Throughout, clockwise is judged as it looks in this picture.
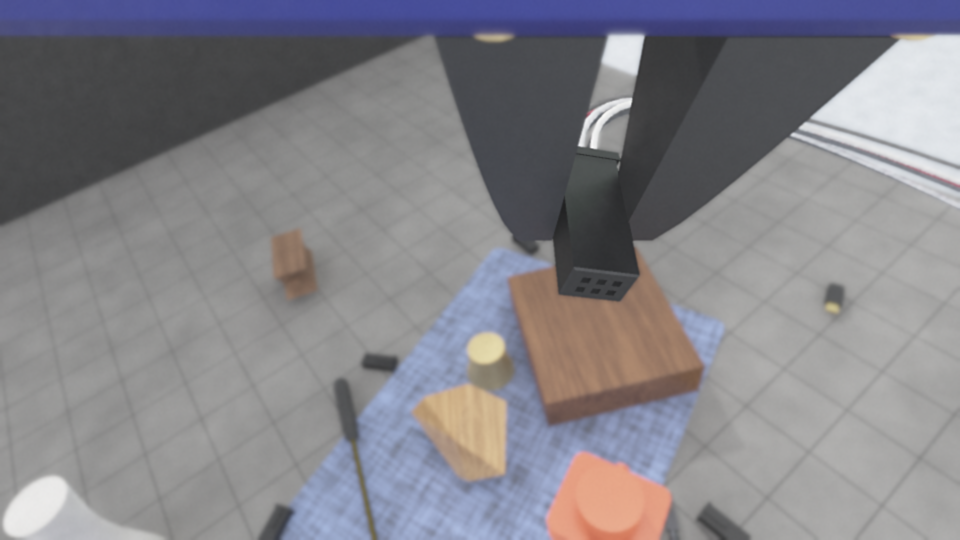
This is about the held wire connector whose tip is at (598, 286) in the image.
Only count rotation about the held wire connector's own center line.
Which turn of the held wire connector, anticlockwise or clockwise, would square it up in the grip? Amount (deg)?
anticlockwise, 11°
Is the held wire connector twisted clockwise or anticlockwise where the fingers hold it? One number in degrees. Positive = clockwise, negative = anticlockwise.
11
